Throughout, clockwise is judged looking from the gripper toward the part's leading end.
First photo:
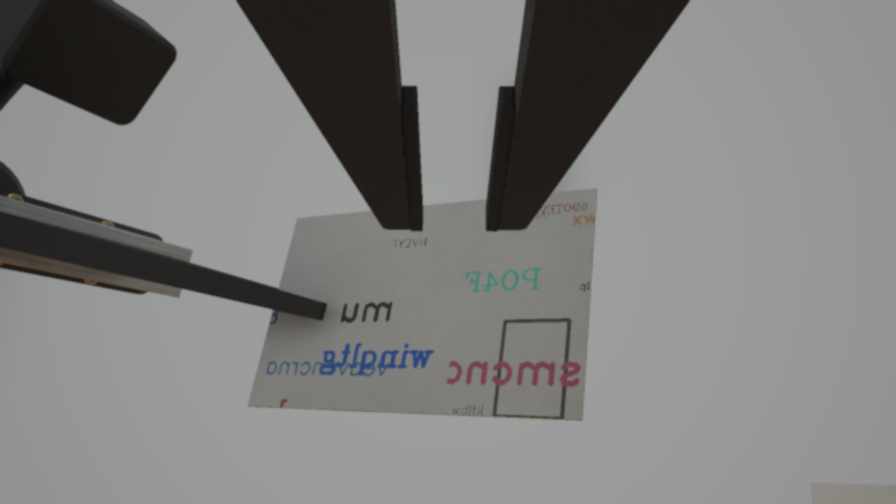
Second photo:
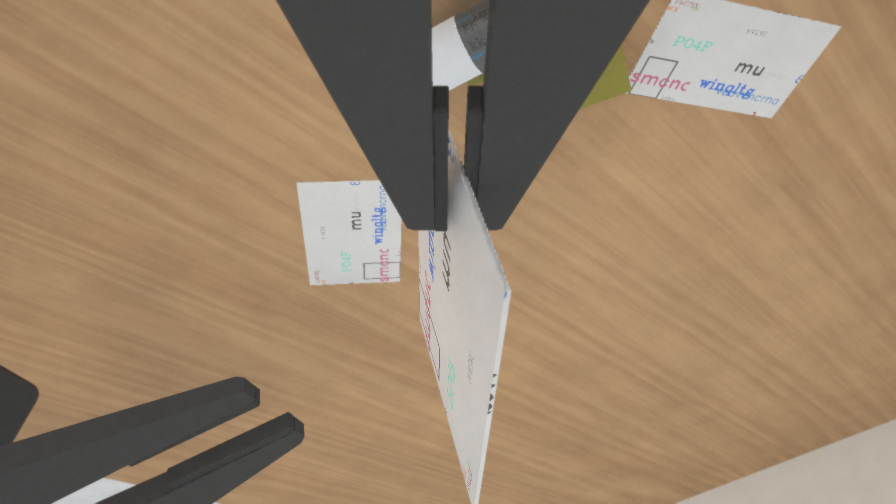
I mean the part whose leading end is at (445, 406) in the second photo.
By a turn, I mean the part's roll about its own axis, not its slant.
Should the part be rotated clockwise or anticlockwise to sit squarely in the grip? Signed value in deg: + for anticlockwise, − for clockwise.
-14

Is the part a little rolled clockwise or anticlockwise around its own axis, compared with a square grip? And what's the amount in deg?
anticlockwise, 14°
